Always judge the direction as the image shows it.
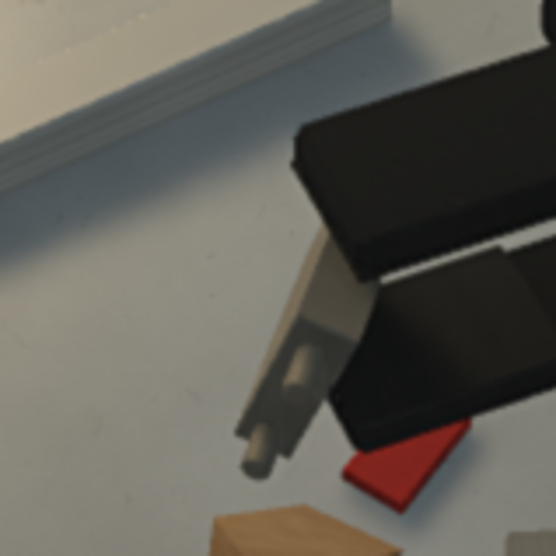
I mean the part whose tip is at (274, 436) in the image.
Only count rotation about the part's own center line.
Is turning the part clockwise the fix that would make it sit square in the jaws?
no
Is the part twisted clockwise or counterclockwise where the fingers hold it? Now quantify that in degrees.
clockwise, 18°
